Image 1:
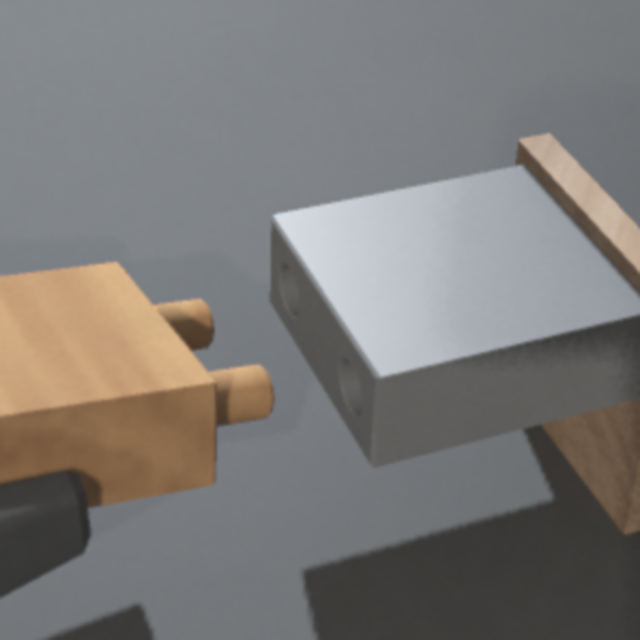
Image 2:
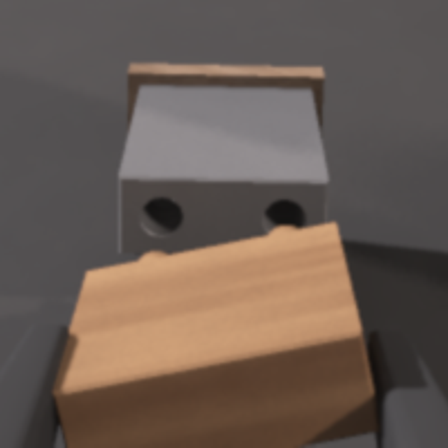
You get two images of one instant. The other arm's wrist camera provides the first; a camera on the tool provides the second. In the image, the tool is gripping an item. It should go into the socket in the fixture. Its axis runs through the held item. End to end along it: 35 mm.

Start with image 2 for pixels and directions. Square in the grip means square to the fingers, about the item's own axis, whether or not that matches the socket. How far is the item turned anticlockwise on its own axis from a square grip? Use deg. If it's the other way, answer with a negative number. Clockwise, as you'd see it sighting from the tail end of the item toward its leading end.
13

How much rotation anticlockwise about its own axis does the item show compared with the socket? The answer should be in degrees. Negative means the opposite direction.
13

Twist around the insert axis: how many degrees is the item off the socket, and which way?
13°, counterclockwise

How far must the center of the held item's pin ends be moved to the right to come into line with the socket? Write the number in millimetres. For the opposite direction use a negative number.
0

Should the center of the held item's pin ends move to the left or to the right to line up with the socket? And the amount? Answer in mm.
0 mm

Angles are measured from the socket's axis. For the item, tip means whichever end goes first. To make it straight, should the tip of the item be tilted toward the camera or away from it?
The tip should be tilted 6° toward the camera.

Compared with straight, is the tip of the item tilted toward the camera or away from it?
The tip is tilted 6° away from the camera.

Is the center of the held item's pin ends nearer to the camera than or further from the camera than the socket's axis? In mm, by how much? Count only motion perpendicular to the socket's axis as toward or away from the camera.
0 mm
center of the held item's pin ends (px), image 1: (235, 355)
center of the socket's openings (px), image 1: (318, 337)
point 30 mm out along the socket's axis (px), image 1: (73, 393)
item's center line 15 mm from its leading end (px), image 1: (111, 374)
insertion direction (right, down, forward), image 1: [0.91, -0.21, 0.35]
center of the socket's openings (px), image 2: (222, 218)
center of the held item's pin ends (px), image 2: (221, 256)
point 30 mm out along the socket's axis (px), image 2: (219, 344)
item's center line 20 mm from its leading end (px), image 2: (219, 333)
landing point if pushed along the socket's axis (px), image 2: (222, 218)
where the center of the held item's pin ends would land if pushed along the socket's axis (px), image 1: (318, 336)
